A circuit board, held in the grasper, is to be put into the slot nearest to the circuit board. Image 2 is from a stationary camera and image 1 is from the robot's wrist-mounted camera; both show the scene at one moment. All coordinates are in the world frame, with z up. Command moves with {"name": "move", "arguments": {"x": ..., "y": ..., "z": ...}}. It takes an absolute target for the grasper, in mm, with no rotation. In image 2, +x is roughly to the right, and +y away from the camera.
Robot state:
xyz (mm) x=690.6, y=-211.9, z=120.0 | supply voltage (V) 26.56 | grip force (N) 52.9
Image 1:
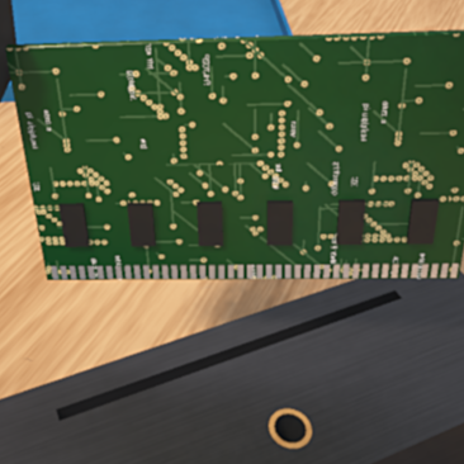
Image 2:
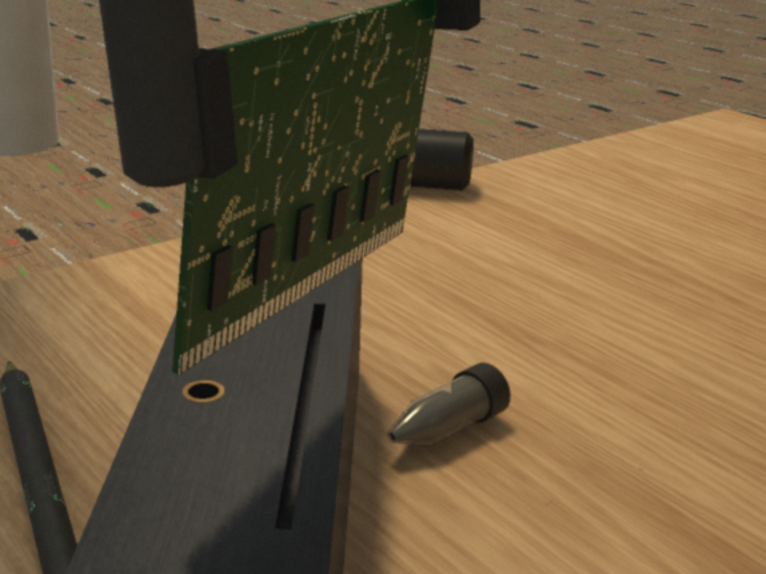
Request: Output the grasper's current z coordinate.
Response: 120.0 mm
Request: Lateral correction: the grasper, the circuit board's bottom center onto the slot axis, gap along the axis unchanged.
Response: {"name": "move", "arguments": {"x": 690.7, "y": -212.2, "z": 120.0}}
